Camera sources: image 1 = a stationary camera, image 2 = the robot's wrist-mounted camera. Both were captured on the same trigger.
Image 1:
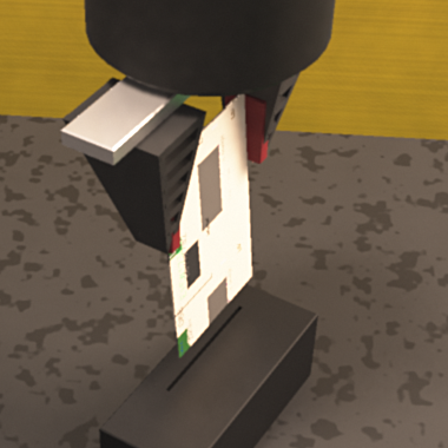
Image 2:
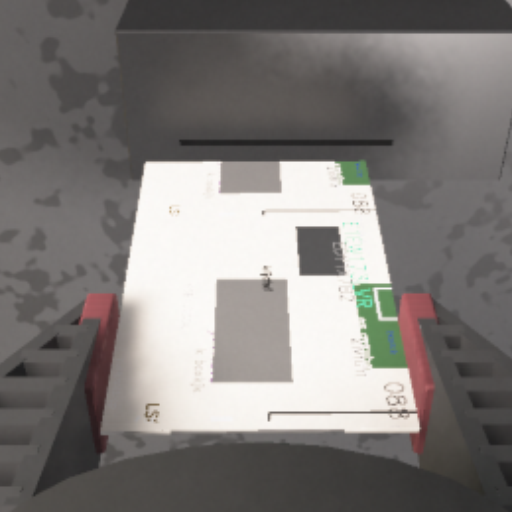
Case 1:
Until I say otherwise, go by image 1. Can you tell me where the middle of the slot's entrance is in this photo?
[205, 347]
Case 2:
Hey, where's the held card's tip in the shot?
[215, 315]
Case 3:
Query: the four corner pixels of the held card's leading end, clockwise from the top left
[248, 277], [250, 278], [181, 356], [179, 355]
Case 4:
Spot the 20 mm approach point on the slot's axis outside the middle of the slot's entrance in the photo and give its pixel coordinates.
[206, 310]
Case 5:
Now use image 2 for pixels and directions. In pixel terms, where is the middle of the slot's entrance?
[286, 143]
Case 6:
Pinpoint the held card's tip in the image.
[255, 162]
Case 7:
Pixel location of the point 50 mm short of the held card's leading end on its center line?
[258, 294]
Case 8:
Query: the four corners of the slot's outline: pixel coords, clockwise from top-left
[182, 140], [390, 140], [389, 145], [183, 145]
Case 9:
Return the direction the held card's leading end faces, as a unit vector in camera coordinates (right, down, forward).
[-0.01, -0.69, 0.72]
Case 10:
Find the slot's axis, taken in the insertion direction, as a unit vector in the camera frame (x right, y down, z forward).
[0.00, -0.63, 0.78]
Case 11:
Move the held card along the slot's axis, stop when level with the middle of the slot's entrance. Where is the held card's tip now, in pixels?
[255, 144]
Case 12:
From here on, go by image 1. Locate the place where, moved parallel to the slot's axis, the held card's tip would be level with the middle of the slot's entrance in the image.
[215, 335]
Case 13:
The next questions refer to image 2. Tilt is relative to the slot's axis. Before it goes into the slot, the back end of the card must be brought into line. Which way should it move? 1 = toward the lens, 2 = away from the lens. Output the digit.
1
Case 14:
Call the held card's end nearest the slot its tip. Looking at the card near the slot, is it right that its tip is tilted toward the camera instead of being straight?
Yes
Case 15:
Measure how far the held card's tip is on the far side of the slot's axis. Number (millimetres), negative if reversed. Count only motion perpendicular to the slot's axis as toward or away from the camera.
+0.1
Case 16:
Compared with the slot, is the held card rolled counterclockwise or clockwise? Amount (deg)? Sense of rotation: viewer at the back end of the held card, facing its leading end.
0°
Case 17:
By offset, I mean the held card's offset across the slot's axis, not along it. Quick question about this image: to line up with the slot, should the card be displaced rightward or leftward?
It should be displaced rightward.
